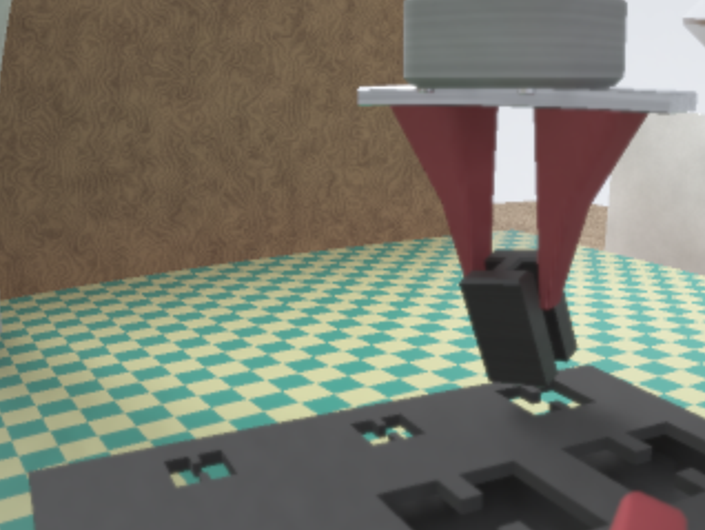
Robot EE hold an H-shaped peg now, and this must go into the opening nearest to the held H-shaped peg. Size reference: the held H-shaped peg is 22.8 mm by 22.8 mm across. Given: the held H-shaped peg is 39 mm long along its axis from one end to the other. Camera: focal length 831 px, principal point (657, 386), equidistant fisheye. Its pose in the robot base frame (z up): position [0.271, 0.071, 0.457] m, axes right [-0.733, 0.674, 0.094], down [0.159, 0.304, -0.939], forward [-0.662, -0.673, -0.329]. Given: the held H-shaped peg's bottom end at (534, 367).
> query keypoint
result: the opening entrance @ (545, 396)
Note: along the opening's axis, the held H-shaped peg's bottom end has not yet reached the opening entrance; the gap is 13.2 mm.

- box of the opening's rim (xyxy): [498, 379, 592, 414]
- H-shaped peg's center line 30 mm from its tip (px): (513, 288)
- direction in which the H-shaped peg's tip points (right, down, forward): [0.15, 0.82, 0.54]
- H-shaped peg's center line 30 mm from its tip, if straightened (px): (539, 280)
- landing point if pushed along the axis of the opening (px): (532, 404)

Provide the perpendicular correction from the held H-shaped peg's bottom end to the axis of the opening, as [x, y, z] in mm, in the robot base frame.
[-8.4, -4.5, 0.0]

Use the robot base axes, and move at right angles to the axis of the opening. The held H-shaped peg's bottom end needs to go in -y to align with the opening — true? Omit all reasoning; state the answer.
yes

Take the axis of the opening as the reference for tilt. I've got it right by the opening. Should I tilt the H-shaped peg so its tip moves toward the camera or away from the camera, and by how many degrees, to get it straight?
Tip toward the camera, 13°

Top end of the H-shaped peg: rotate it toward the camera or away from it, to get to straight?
Away

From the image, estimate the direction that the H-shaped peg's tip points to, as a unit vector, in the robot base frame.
[-0.34, -0.01, -0.94]

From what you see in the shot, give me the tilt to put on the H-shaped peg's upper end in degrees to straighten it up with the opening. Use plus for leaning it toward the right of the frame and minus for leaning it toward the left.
16°

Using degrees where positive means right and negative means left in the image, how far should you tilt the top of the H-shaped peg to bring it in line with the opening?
16°

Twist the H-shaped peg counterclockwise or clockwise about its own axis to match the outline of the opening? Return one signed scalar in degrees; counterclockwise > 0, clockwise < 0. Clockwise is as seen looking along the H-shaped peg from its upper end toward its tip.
-26

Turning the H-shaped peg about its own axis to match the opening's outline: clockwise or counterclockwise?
clockwise

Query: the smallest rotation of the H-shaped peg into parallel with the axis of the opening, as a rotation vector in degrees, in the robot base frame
[1, -20, 0]

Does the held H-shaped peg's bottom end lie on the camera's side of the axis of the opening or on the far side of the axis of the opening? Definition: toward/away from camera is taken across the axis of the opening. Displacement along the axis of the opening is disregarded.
camera's side

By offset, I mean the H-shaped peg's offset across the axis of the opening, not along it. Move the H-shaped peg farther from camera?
Yes
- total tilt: 20 degrees
